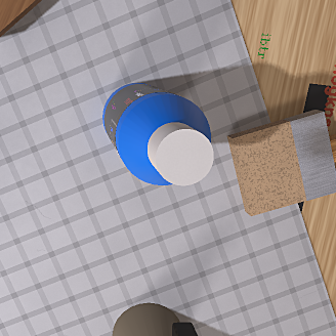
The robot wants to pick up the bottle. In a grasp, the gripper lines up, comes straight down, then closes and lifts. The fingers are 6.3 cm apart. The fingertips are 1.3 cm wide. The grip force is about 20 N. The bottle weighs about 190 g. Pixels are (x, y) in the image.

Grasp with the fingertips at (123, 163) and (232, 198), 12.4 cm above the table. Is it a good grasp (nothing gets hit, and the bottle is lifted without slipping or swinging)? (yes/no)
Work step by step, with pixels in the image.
Way in: clear.
The fingers overlap it by 2.4 cm from their tips.
They only catch its edge, so the first finger pushes it aside.
Answer: no
